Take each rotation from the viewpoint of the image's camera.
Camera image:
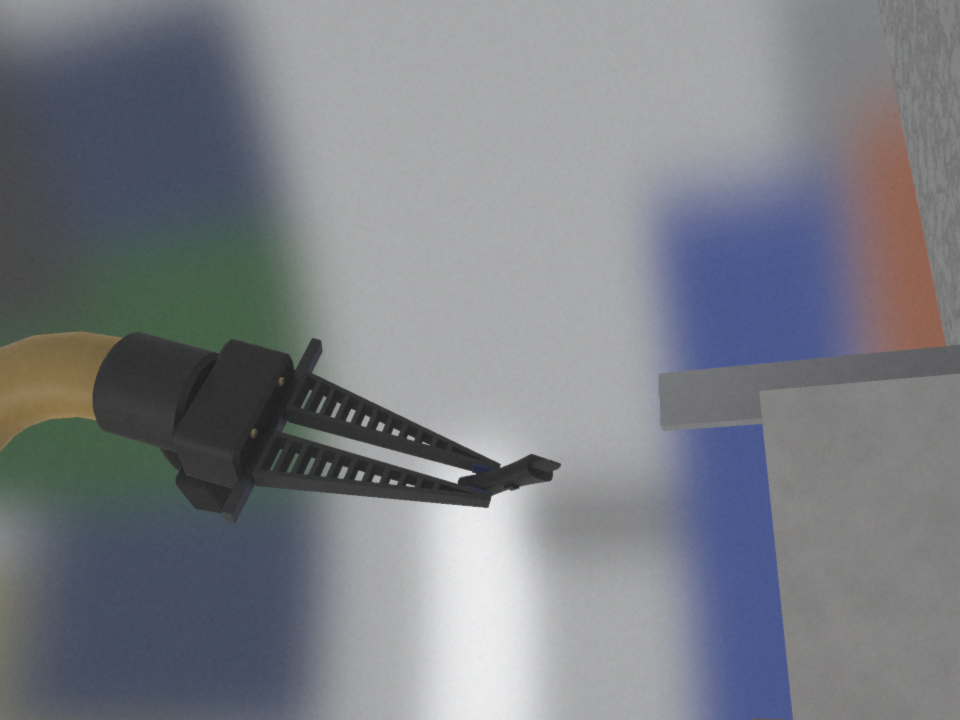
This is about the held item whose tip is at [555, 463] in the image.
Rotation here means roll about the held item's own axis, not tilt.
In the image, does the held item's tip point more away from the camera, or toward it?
Toward
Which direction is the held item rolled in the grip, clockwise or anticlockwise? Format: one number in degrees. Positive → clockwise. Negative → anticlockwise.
-19
